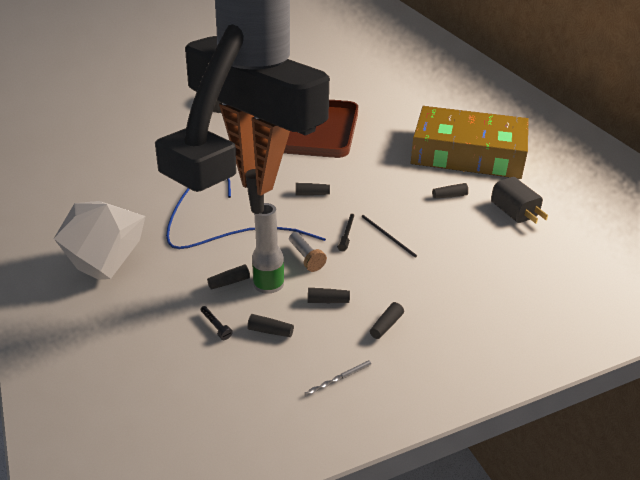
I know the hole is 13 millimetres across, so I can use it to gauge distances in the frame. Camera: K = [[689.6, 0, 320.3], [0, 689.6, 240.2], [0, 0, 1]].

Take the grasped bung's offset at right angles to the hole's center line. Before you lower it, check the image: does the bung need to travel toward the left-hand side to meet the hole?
No
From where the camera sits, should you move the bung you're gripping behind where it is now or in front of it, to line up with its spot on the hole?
Behind
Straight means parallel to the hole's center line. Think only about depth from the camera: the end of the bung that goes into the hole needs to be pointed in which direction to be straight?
Toward the camera
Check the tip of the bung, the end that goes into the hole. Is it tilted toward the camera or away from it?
Away from it
